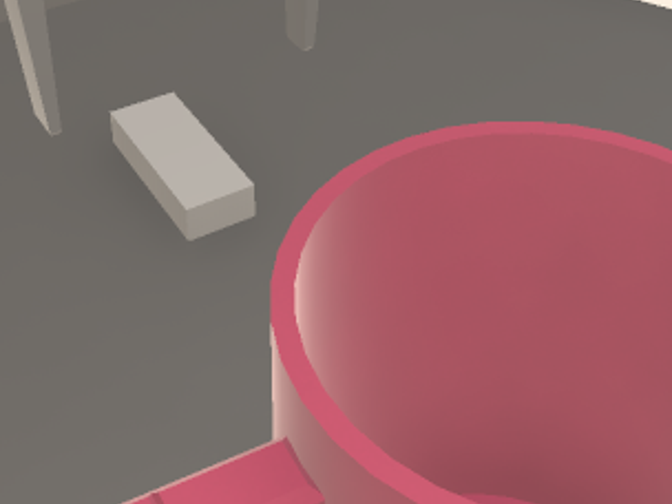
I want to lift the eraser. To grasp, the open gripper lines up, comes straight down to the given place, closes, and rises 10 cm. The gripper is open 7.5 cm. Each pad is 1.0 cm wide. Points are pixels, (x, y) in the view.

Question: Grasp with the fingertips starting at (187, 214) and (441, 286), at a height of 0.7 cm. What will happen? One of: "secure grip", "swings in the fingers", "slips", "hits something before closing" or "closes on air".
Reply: hits something before closing
